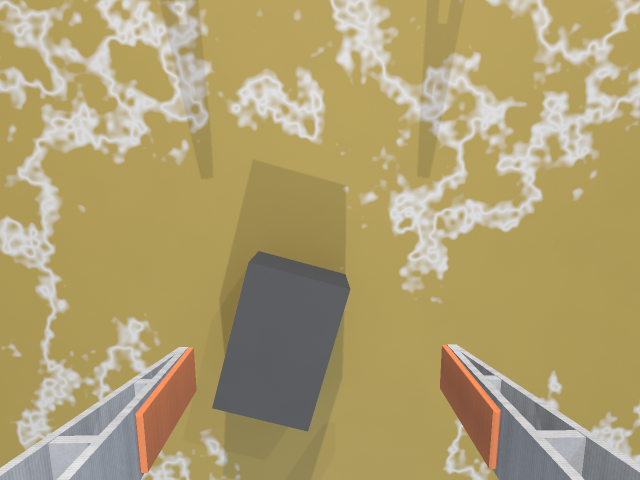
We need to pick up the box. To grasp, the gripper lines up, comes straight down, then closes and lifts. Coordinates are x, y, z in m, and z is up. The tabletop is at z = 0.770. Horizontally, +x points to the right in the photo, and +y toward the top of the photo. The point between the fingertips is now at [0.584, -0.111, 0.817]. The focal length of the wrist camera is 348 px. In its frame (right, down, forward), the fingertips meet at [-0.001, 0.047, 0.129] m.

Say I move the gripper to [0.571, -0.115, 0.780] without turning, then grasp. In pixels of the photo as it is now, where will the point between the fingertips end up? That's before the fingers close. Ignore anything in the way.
[290, 337]

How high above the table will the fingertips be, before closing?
0.010 m

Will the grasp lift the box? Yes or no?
Yes
